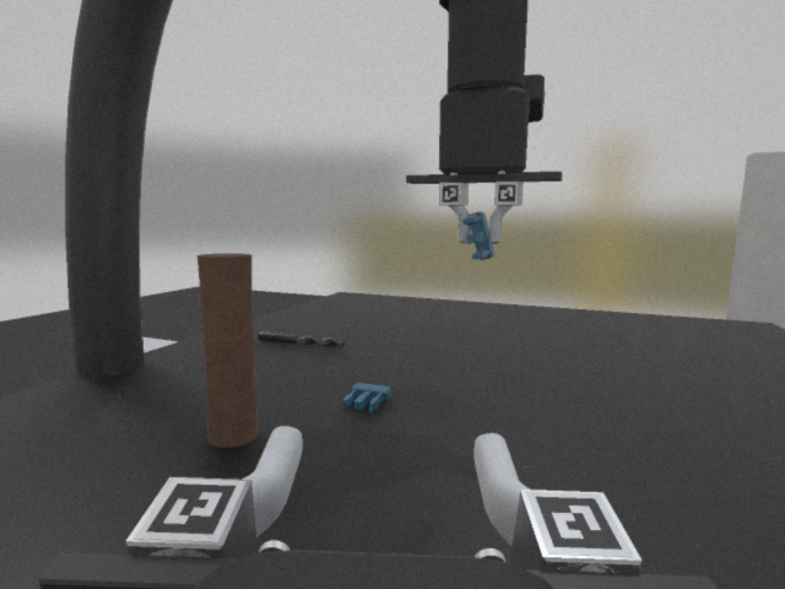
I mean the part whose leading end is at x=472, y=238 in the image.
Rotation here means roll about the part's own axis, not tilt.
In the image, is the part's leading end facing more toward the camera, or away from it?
Toward

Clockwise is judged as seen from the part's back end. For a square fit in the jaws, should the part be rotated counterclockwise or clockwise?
Counterclockwise
